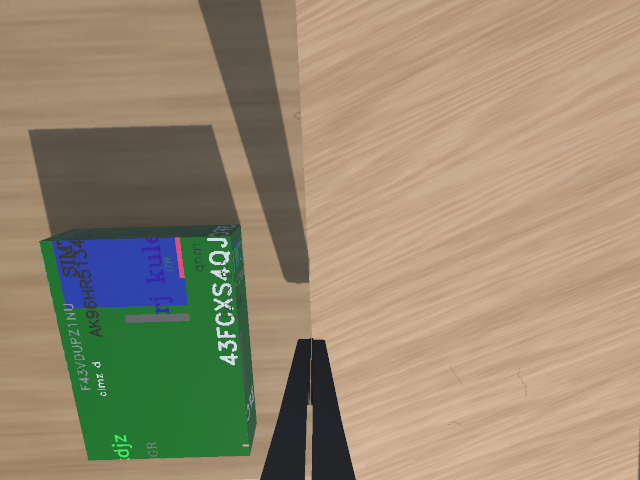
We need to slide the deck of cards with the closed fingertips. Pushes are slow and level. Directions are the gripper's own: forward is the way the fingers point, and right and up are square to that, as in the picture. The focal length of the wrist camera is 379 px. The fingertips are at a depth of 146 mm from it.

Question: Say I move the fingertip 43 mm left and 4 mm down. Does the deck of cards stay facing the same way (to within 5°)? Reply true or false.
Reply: true

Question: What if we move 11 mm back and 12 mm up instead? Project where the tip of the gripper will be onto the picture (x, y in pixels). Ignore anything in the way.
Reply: (311, 331)

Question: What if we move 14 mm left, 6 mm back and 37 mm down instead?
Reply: (273, 436)

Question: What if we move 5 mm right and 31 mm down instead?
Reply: (323, 414)

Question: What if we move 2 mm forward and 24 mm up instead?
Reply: (312, 283)
